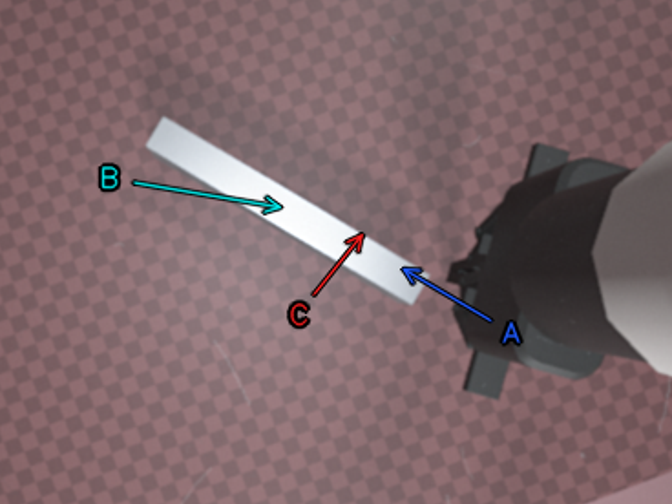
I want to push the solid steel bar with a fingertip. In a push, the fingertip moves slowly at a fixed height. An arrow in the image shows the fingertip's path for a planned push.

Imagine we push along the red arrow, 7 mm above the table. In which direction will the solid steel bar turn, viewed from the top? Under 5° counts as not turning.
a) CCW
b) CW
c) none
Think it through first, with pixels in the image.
The push goes from (314, 294) to (361, 235).
In the image, it goes mostly up.
The center of mass is at (286, 213).
The push's line passes right of the center of mass.
Pushing up, right of the center of mass, turns it counterclockwise.
Answer: a
